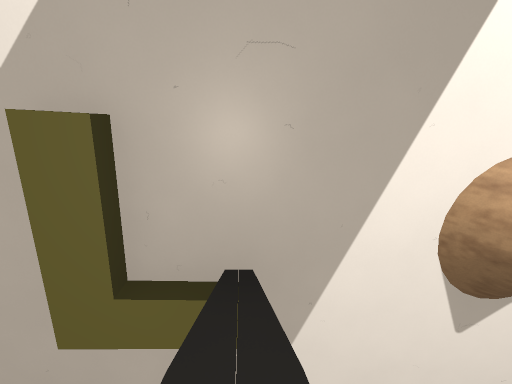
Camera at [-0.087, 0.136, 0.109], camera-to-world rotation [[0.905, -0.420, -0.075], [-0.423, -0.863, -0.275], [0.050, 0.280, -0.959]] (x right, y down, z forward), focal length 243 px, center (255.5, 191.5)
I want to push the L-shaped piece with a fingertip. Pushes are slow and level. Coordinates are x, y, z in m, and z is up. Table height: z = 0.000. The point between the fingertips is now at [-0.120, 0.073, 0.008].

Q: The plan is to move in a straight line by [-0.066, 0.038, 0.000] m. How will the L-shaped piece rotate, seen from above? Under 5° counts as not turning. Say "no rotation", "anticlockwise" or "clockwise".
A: no rotation

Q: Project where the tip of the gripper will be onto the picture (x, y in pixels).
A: [72, 269]

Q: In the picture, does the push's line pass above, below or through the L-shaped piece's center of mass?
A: Through it

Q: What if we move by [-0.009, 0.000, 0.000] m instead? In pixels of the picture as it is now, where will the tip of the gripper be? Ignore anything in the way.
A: [222, 283]

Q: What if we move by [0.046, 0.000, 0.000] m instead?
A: [327, 237]
